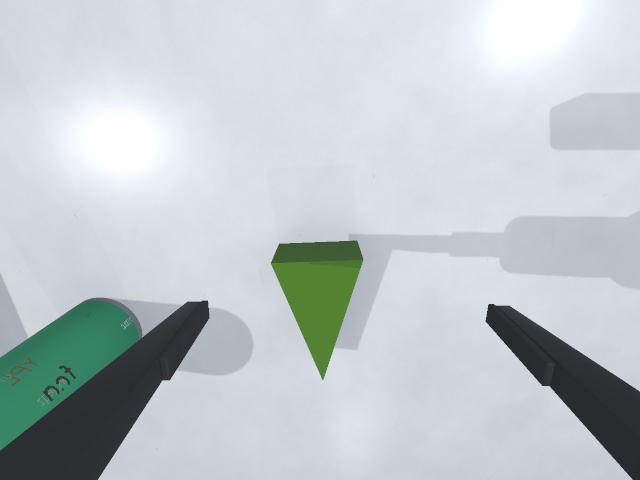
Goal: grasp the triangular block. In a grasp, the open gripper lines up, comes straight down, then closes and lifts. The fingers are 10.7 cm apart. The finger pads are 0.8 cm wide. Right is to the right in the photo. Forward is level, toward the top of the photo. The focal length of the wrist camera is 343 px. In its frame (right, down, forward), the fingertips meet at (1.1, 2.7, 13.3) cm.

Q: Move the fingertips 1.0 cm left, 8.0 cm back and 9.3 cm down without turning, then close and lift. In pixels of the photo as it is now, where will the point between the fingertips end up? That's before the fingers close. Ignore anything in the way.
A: (321, 348)

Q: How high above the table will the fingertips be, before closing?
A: 1.1 cm

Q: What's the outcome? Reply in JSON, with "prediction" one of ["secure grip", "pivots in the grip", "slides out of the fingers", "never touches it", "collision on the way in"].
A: {"prediction": "secure grip"}
